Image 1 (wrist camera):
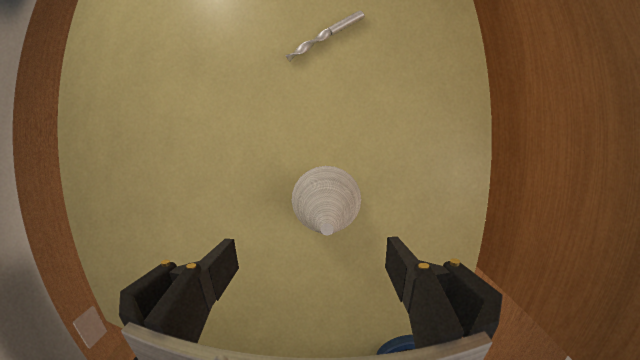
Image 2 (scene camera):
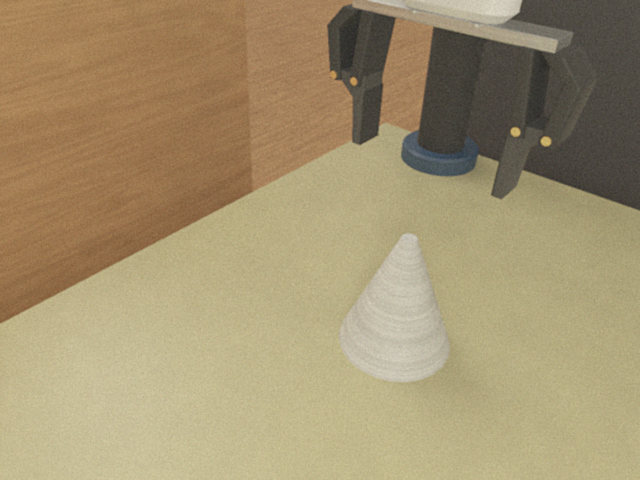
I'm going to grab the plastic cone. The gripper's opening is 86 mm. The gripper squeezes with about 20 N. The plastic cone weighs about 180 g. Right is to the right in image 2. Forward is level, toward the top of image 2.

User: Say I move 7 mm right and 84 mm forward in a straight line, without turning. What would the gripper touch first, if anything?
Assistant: Nothing
